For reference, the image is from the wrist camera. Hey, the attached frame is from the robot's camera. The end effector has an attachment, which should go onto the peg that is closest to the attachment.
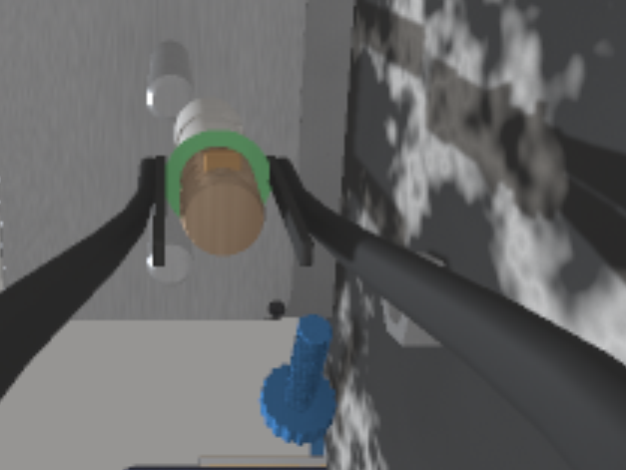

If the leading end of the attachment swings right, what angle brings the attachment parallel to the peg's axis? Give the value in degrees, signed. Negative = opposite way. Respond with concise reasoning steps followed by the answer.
Leading end at (208, 129)
50 mm back along its center line: (221, 206)
If it were straight, that would be at (223, 206)
The difference has a component of 2.0 px left
At about 5.25 px/mm, that's 2.0 / 5.25 = 0.4 mm
Its tail end leans asin(0.4 / 50) = 0° that way
Final answer: 0

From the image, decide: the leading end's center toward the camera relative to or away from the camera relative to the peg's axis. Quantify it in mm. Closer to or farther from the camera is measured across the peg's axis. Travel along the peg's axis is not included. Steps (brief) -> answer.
Leading end at (208, 129), peg at (170, 99)
Gap along the axis ≈ 6.4 mm
Pushed straight on, it lands at (207, 122)
Its miss has a component of 25.9 px away from the camera
Scale that way ≈ 3.57 px/mm
Offset = 25.9 / 3.57 = 7.3 mm
Final answer: Away, 7.3 mm

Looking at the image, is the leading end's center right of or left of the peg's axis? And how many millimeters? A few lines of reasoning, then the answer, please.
Leading end at (208, 129), peg at (170, 99)
Gap along the axis ≈ 6.4 mm
Pushed straight on, it lands at (207, 122)
Its miss has a component of 33.9 px right
Scale that way ≈ 3.72 px/mm
Offset = 33.9 / 3.72 = 9.1 mm
Final answer: Right, 9.1 mm
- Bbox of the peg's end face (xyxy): [152, 82, 188, 117]
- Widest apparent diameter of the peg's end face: 36 px
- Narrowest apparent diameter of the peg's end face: 35 px
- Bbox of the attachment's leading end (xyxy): [175, 97, 241, 160]
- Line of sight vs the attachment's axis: 18°
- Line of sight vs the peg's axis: 15°
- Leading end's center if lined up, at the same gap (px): (170, 106)
